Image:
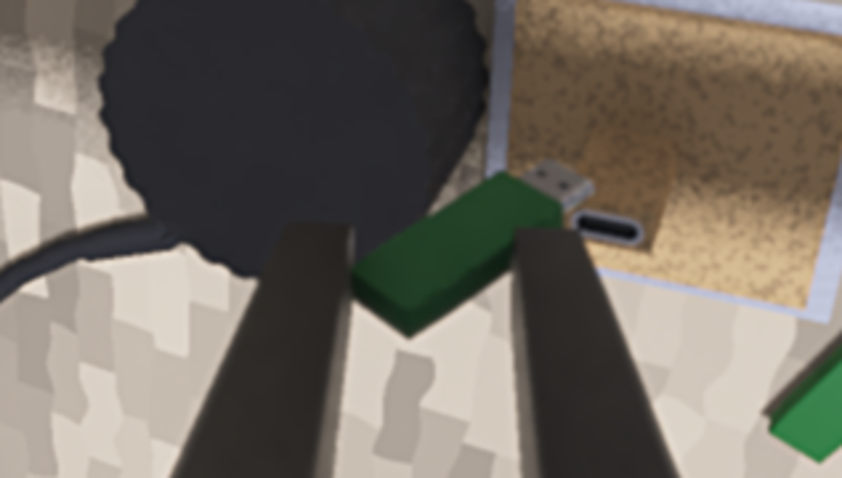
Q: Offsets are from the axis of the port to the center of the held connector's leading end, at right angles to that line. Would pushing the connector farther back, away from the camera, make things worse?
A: No
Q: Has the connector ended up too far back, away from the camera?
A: No
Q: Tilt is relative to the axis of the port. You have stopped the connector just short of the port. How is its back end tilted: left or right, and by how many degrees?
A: Left, 26°
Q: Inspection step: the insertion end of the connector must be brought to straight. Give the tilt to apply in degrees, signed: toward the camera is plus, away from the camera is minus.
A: -13°
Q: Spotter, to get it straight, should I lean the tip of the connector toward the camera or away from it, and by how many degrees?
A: Away from the camera, 13°
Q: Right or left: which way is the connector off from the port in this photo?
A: It's off to the left.
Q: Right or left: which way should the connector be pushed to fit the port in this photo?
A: It should be pushed to the right.
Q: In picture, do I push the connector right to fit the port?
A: Yes
